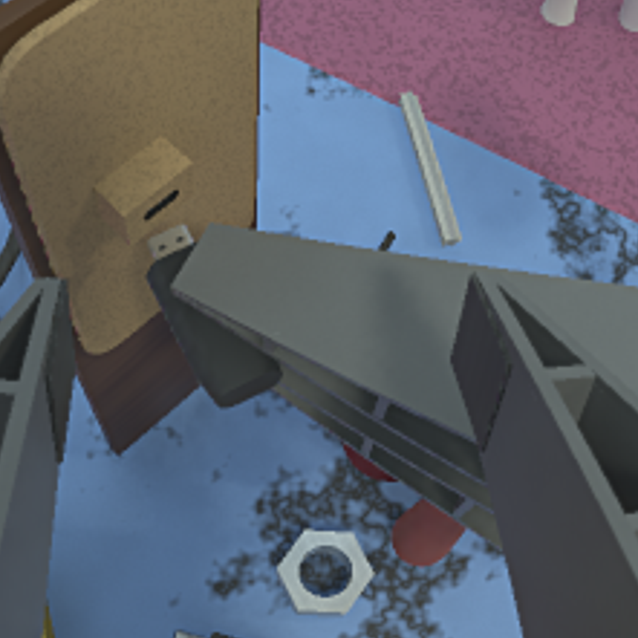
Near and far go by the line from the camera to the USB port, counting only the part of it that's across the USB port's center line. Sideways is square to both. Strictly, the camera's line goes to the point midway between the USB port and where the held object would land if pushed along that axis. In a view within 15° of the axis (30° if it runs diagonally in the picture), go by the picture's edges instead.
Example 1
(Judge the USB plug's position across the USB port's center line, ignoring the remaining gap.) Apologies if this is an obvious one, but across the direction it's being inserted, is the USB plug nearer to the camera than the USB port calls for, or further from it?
further

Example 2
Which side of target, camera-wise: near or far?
Far.

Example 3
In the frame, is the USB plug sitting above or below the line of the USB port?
Below

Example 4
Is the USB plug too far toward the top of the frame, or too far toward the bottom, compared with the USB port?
Too far toward the bottom

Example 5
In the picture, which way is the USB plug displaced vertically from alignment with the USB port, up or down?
Down

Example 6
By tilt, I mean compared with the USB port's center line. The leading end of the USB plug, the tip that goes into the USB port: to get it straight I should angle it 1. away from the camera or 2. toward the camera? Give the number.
2

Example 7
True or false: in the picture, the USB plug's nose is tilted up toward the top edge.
True
